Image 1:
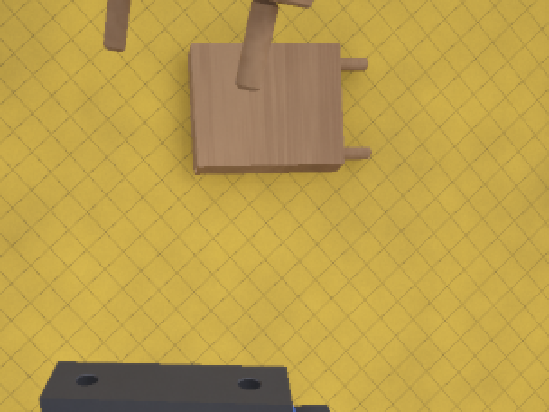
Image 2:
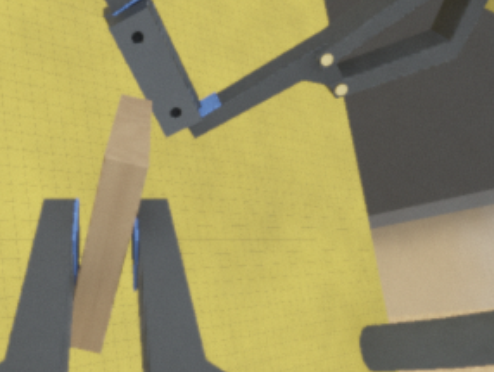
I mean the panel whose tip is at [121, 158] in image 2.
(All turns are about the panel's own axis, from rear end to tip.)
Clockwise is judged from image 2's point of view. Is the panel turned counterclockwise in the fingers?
no
